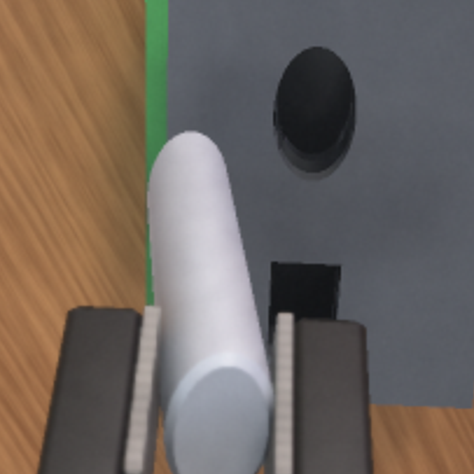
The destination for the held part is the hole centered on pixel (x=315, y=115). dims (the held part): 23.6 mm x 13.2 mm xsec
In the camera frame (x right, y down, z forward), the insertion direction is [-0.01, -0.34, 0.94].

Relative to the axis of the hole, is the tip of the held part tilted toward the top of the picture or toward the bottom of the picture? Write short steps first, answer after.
Tip at (187, 192)
50 mm back along its center line: (216, 402)
If it were straight, that would be at (138, 329)
The difference has a component of 82.3 px toward the bottom of the picture
At about 7.51 px/mm, that's 82.3 / 7.51 = 11.0 mm
Its back end leans asin(11.0 / 50) = 13° that way, so its tip points toward the top of the picture
=> up

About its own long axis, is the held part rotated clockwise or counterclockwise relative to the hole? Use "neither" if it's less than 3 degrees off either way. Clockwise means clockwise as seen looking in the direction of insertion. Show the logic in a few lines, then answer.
Across its tip, its midline runs from (153, 192) to (221, 193)
Matched to the hole, that would run from (153, 193) to (221, 192)
So it's rolled about 2° clockwise
=> neither

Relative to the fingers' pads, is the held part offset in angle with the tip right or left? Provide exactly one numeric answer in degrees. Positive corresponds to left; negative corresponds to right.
8

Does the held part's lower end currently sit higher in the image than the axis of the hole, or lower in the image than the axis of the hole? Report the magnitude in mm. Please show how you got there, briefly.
Tip at (187, 192), hole at (315, 115)
Gap along the axis ≈ 27.6 mm
Pushed straight in, it lands at (204, 147)
Its miss has a component of 31.4 px toward the bottom of the picture
Scale that way ≈ 5.11 px/mm
Offset = 31.4 / 5.11 = 6.1 mm
=> 6.1 mm lower
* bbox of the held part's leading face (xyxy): [153, 135, 221, 246]
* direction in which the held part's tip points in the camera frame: [-0.18, -0.53, 0.83]
